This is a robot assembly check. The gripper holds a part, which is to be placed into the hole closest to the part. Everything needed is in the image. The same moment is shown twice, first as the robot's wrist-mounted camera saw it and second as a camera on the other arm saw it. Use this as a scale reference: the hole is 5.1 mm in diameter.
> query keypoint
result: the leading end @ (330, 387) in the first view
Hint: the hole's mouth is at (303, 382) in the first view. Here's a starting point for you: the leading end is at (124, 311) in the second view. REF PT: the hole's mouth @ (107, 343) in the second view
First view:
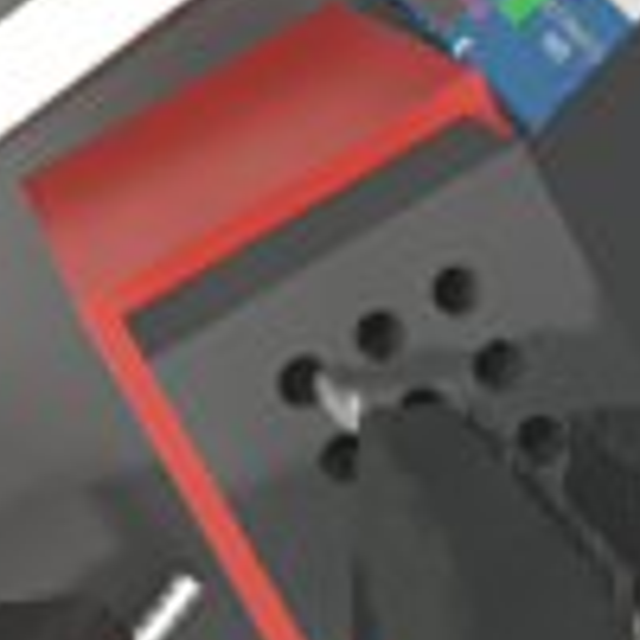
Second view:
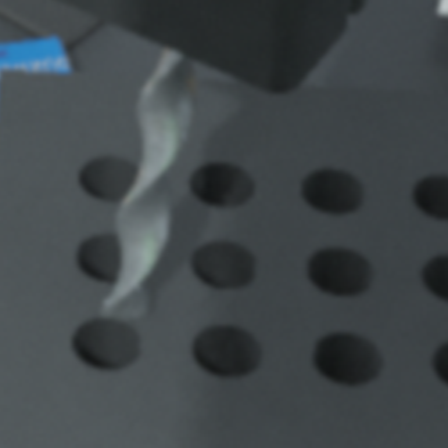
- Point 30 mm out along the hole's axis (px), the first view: (403, 510)
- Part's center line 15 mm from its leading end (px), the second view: (159, 139)
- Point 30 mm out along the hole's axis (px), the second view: (141, 8)
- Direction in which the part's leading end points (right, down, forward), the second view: [-0.10, 0.76, 0.65]
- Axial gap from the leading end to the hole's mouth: 2 mm
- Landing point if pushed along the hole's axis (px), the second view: (123, 325)
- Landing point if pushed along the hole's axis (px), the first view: (325, 382)

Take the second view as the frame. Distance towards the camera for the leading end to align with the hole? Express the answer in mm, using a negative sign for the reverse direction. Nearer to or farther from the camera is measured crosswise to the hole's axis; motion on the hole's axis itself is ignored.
2

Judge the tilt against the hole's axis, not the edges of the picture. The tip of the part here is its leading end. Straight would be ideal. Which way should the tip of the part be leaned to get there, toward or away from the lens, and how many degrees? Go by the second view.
Away from the lens, 7°

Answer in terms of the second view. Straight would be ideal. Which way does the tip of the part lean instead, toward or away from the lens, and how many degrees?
Toward the lens, 7°

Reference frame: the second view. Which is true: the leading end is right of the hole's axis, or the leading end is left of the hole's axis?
Right

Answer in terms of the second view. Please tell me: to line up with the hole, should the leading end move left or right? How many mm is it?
1 mm left

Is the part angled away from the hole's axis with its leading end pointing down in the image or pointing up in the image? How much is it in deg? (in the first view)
1 deg up
